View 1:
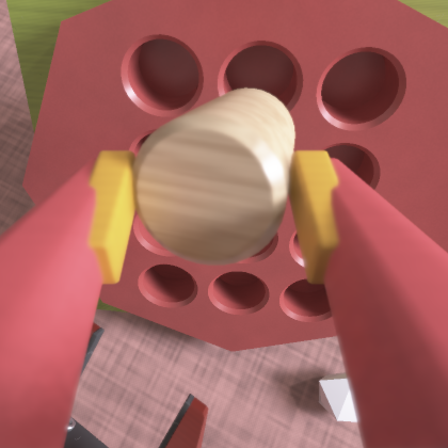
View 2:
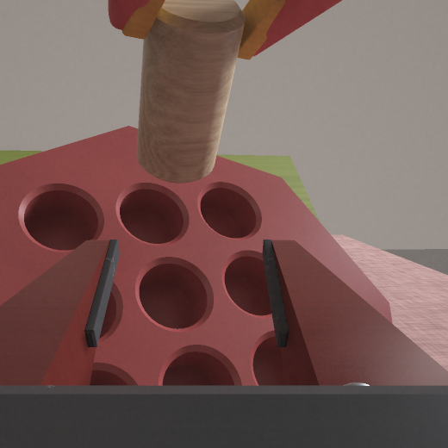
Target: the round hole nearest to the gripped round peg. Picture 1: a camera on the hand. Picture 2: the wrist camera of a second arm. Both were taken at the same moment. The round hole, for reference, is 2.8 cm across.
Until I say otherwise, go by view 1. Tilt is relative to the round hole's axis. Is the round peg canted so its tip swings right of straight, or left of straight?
Right

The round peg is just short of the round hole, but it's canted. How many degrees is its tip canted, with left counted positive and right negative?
-7°

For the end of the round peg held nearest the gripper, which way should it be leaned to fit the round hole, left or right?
right

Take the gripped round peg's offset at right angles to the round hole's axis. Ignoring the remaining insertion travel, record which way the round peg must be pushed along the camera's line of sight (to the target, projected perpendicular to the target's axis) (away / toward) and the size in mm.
Toward, 3 mm

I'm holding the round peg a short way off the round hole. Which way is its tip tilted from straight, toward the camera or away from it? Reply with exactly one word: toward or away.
away

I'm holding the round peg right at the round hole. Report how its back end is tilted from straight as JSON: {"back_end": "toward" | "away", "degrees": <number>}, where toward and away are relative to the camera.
{"back_end": "toward", "degrees": 13}

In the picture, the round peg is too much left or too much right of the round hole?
Too much left
